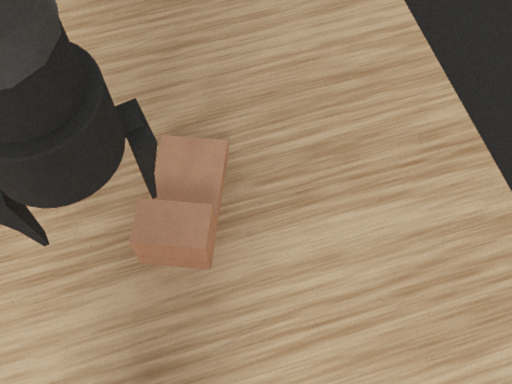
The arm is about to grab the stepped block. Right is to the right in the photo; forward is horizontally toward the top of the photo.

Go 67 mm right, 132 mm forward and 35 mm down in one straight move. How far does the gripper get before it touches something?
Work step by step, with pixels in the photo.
Path of the gripper's tip: (99, 215) to (201, 98)
Height above the table: 63 mm to 28 mm
Nothing is in the way.
Answer: All the way
